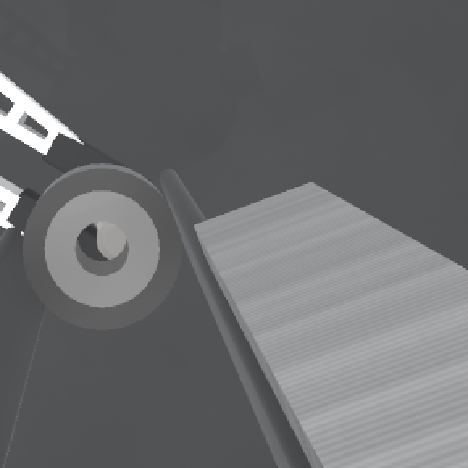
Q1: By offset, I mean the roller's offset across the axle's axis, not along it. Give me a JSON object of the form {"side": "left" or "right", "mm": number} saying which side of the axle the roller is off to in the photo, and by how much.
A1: {"side": "left", "mm": 3.2}
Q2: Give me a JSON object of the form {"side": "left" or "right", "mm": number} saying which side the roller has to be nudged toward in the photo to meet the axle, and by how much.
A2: {"side": "right", "mm": 3.2}
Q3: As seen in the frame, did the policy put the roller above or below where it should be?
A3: Above
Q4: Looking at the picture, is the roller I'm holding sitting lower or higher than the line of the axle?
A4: higher
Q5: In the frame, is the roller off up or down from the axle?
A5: up
